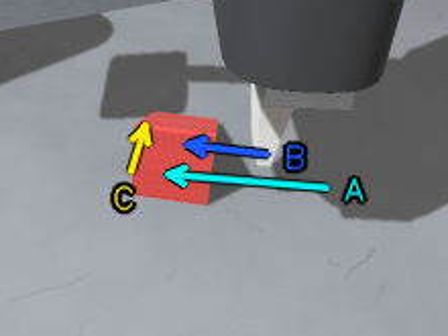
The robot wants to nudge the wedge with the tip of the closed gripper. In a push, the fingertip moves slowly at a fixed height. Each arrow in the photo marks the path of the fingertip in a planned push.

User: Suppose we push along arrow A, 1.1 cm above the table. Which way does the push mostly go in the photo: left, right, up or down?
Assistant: left

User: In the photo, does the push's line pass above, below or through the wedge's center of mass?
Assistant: Below it

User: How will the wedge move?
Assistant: It slides, and turns clockwise by about 30° (seen from above).
